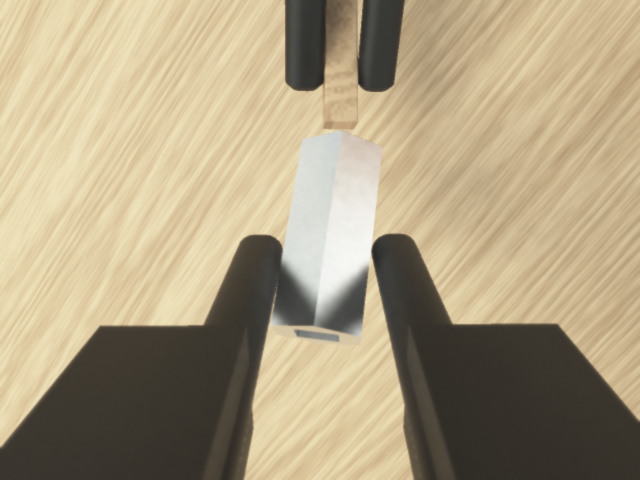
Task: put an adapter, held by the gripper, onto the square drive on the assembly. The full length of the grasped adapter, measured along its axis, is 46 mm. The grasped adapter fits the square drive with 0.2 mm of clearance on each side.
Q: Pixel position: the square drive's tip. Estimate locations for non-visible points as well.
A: (340, 125)
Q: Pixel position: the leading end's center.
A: (342, 153)
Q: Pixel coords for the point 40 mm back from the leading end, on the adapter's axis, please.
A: (320, 308)
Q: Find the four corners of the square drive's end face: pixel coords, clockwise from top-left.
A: (325, 121), (358, 121), (353, 129), (322, 129)
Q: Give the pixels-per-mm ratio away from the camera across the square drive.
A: 0.8
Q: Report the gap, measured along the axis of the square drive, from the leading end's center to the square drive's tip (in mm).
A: 12.3 mm
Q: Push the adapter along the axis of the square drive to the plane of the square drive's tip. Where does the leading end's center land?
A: (342, 105)
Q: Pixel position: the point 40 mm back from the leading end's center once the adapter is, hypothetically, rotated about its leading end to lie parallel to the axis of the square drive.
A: (343, 312)
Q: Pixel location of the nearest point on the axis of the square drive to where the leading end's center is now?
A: (340, 167)
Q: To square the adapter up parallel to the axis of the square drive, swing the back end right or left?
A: right
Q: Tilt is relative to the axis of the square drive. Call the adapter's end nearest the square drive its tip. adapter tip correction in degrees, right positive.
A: -7
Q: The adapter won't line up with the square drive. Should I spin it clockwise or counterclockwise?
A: Spin it 9° clockwise.
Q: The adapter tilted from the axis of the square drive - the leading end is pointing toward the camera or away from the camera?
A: away
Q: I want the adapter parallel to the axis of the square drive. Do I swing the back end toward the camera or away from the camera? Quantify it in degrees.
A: away, 19 degrees
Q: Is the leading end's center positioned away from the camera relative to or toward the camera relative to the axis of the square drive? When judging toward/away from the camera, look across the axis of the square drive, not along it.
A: toward
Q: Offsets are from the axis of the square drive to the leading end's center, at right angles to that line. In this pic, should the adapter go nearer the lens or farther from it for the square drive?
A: Farther
